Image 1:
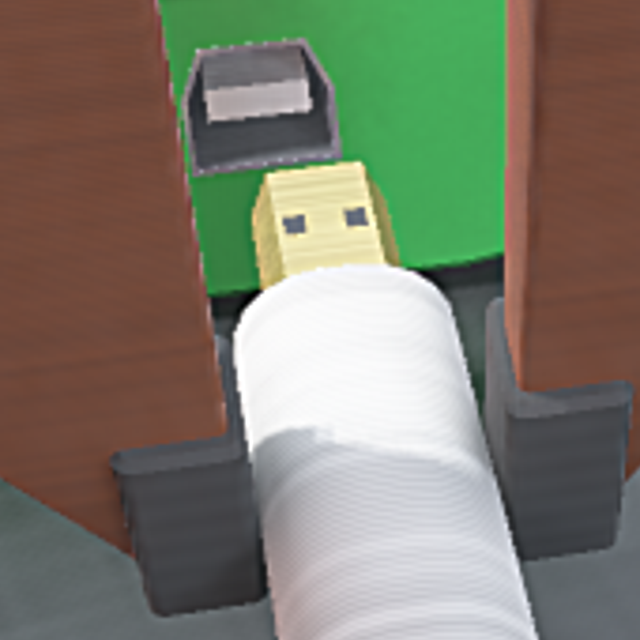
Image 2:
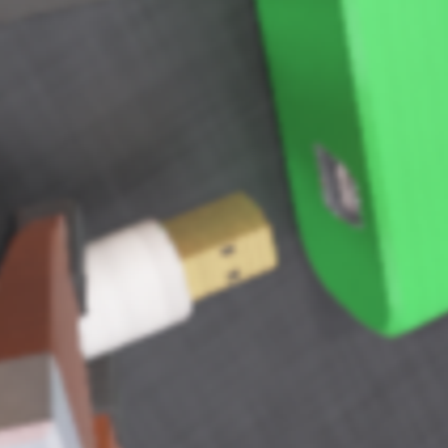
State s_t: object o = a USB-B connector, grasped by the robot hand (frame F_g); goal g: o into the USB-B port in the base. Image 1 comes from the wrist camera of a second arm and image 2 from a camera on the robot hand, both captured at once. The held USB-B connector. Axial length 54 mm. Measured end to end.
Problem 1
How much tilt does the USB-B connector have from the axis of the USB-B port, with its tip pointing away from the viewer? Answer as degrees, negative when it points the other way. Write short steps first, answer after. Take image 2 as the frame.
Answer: If it were straight, the USB-B connector would be seen about 71° from end-on
It's seen about 75° from end-on
Its rear end leans 75 - 71 = 4° away from the viewer, so its tip points toward the viewer
=> -4
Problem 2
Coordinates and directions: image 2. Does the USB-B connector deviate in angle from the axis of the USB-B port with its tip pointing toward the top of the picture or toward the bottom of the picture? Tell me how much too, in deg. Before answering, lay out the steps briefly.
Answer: Tip at [260, 231]
20 mm back along its center line: [109, 292]
If it were straight, that would be at [113, 297]
The difference has a component of 6.4 px toward the top of the picture
At about 8.49 px/mm, that's 6.4 / 8.49 = 0.8 mm
Its rear end leans asin(0.8 / 20) = 2° that way, so its tip points toward the bottom of the picture
=> Down, 2°
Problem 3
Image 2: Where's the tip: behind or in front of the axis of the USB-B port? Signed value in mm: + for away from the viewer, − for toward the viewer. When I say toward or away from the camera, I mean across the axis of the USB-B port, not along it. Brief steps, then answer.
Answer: Image 2: tip at [260, 231], USB-B port at [339, 189]
Image 1: tip at [319, 215], USB-B port at [259, 106]
Let g be the gap along the axis, d the offset away from image 2's camera, and s the offset downward in image 2
s ≈ 0.8 mm
In image 2 it looks 10.7 mm out along the axis: 0.93 g + 0.37 d = 10.7
In image 1 it looks 2.3 mm across the axis (right is positive): 0.55 d + 0.83 s = 2.3
Solving: g = 10.3 mm, d = 3.0 mm
=> 3.0
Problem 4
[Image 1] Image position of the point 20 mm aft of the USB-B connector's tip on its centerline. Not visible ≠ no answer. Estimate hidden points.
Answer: [363, 428]
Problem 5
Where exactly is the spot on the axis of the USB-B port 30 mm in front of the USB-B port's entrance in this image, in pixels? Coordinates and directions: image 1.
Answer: [311, 383]
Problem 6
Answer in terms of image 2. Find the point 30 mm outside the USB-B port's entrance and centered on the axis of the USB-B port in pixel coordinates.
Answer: [118, 288]
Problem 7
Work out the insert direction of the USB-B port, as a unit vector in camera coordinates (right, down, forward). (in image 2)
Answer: [0.89, -0.38, 0.24]
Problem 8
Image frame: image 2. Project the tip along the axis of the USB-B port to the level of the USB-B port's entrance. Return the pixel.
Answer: [333, 198]
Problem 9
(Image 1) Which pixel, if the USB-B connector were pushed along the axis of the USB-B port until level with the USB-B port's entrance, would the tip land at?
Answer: [301, 130]
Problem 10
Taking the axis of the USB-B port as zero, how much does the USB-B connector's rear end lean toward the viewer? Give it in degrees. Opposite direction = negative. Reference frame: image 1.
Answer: -4
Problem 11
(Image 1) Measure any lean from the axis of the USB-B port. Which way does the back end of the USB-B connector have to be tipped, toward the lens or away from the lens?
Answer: Toward the lens
